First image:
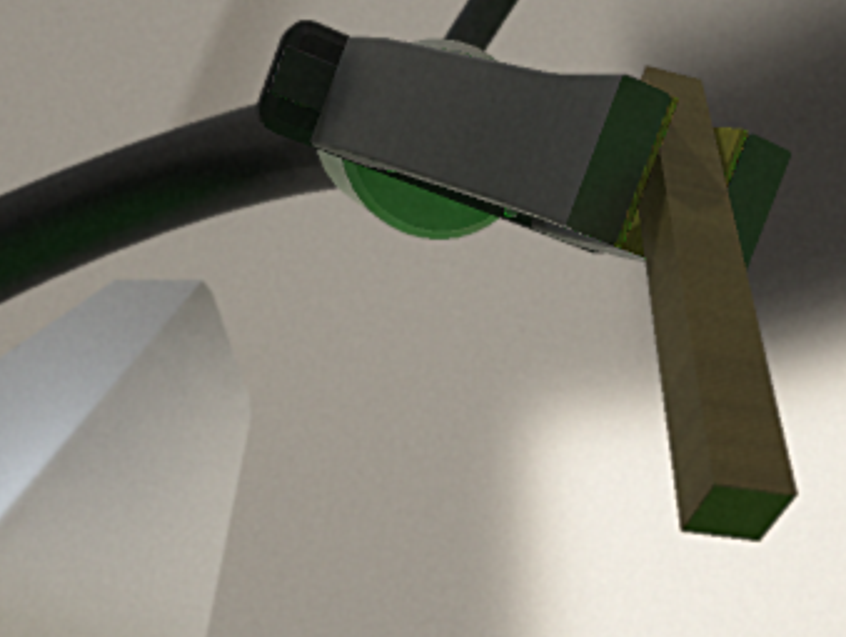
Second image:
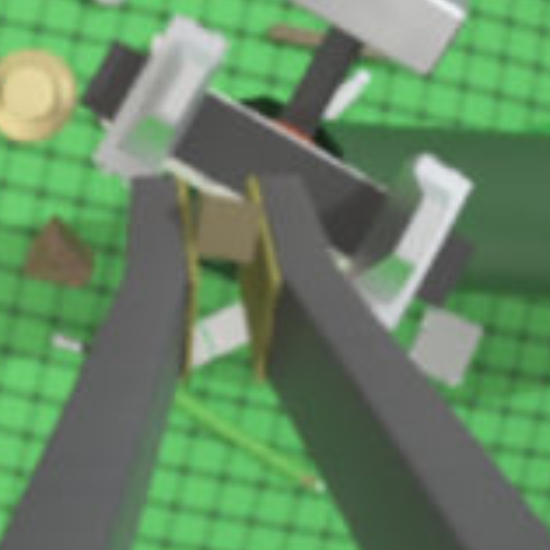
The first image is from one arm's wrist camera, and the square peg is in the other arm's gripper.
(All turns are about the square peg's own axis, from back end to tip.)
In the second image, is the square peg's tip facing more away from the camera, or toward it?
Away
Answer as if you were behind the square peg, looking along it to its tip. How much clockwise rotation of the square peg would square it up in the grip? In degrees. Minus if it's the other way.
-12.2
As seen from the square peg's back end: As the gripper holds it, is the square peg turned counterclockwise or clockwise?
Clockwise
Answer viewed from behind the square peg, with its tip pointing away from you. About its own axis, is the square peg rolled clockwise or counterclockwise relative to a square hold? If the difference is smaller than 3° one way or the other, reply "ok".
Clockwise
